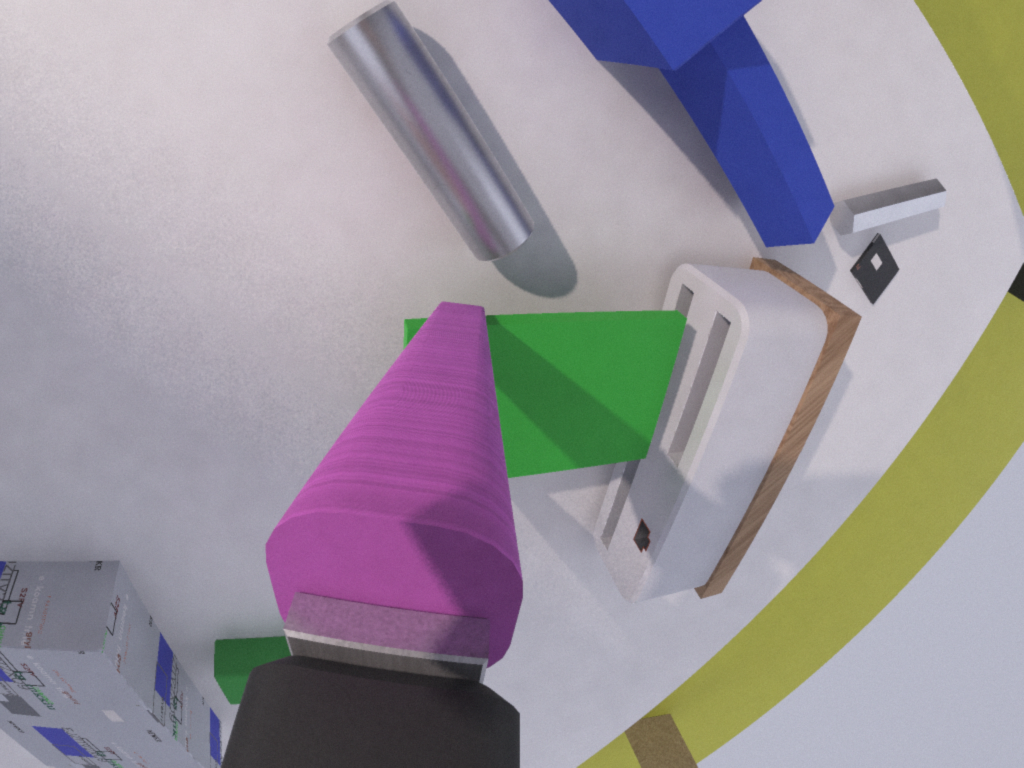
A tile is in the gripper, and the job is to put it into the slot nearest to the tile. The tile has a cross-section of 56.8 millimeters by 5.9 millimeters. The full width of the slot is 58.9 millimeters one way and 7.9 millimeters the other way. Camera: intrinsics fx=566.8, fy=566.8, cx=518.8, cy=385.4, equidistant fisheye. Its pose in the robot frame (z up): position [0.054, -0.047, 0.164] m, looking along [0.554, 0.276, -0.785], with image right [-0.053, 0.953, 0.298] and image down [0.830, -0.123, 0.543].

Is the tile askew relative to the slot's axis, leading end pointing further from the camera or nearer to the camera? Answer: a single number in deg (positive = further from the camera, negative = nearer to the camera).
-1
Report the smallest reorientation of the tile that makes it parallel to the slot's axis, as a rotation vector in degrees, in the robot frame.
[1, 0, -2]
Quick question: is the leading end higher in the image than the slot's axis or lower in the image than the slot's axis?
higher
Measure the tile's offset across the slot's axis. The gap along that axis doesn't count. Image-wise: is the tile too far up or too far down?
Too far up
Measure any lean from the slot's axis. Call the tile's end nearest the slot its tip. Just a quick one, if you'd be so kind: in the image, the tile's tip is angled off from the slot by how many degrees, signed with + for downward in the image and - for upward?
-2°
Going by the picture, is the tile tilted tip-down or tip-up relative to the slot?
tip-up
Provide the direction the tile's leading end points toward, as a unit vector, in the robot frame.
[0.07, 1.00, -0.01]
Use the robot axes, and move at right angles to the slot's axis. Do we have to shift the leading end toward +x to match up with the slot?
no
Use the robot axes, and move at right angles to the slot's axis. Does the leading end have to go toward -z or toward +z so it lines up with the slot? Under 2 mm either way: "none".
+z
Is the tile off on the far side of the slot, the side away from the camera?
Yes
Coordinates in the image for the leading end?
[661, 389]
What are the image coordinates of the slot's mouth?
[696, 393]
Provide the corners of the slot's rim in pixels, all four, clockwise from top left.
[716, 311], [730, 322], [677, 467], [667, 453]
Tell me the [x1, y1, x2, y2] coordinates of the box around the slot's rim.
[667, 311, 730, 467]
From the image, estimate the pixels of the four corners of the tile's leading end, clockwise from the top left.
[678, 310], [687, 318], [646, 458], [638, 448]
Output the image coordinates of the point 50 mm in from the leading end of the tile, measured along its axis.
[523, 401]
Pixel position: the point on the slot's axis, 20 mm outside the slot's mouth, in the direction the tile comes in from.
[648, 396]
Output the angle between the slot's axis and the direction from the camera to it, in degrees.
53 deg
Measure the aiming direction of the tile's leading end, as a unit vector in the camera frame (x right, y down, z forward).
[0.94, -0.08, 0.32]
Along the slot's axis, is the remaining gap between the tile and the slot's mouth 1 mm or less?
no
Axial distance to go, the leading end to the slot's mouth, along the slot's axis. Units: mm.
10.5 mm
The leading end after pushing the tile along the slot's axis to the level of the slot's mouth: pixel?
[686, 387]
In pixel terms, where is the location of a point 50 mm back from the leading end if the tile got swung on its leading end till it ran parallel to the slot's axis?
[524, 396]
